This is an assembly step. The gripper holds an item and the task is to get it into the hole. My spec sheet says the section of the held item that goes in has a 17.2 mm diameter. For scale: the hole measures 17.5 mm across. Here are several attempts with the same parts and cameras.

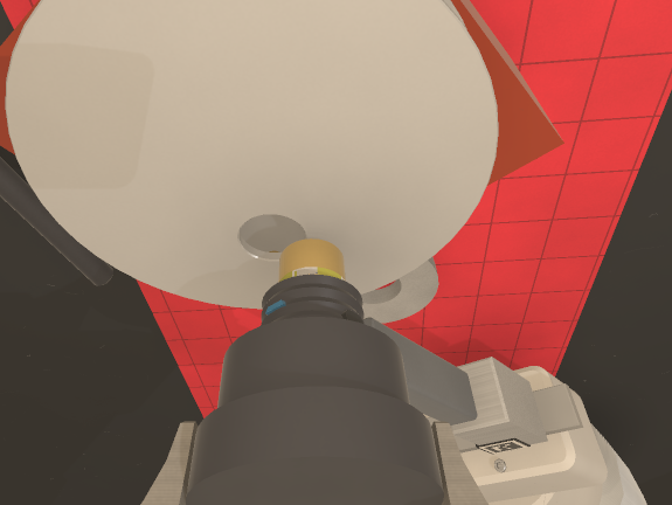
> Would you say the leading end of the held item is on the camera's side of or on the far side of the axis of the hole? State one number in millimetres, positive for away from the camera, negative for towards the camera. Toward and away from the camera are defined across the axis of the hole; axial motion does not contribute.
5.3
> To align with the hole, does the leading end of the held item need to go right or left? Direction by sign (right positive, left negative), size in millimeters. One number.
-10.6
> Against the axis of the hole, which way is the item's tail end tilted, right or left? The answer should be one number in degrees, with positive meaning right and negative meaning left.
1
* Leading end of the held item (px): [311, 258]
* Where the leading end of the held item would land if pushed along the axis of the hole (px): [311, 253]

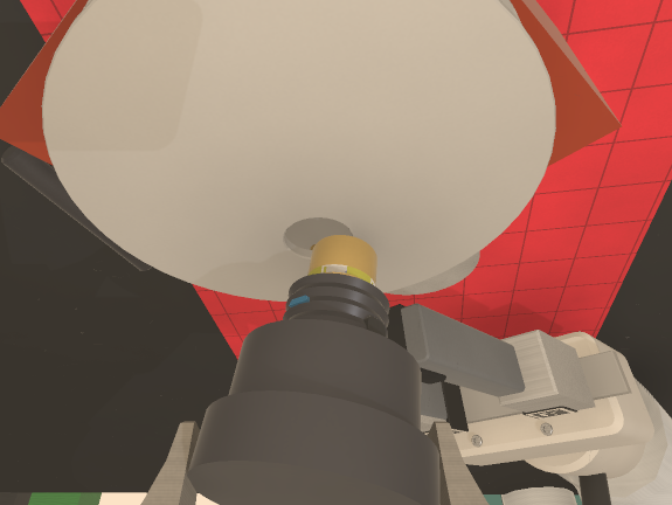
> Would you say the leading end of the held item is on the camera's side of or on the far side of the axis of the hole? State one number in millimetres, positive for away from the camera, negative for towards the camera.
4.7
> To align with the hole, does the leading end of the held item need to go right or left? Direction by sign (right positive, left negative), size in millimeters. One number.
-6.9
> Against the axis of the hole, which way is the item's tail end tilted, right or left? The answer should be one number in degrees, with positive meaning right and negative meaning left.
-9
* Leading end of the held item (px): [345, 254]
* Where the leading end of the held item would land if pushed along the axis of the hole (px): [344, 249]

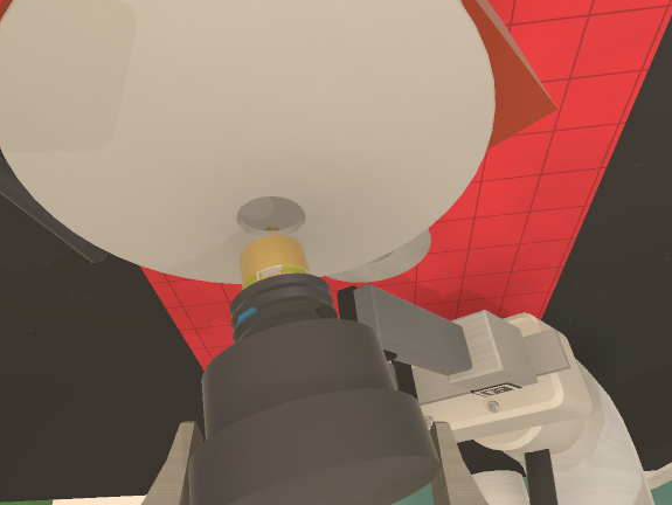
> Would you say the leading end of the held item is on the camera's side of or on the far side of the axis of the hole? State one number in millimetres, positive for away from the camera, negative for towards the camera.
6.0
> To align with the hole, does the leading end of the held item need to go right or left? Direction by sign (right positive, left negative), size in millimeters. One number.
-0.2
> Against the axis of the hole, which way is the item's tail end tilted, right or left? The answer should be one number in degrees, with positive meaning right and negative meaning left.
10
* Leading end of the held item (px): [271, 254]
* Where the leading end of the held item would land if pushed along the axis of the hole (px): [271, 233]

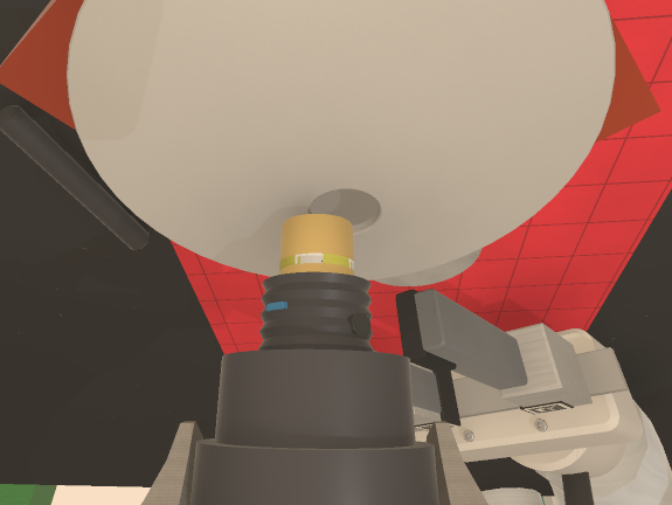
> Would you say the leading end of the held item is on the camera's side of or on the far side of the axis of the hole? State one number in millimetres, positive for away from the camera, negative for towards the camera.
-0.6
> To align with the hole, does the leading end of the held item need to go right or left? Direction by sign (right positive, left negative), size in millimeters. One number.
6.8
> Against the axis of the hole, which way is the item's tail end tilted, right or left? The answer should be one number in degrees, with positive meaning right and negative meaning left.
-1
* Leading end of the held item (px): [317, 225]
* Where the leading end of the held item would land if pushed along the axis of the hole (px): [317, 212]

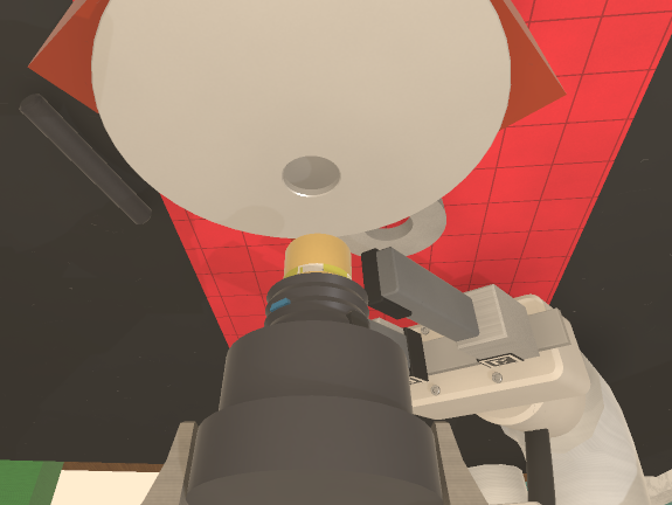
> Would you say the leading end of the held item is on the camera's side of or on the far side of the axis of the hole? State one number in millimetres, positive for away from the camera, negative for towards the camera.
-1.2
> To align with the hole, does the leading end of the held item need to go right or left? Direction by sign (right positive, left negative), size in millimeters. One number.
-1.9
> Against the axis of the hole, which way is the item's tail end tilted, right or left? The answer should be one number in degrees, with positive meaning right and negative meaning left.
-1
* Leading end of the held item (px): [318, 252]
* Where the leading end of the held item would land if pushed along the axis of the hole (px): [317, 174]
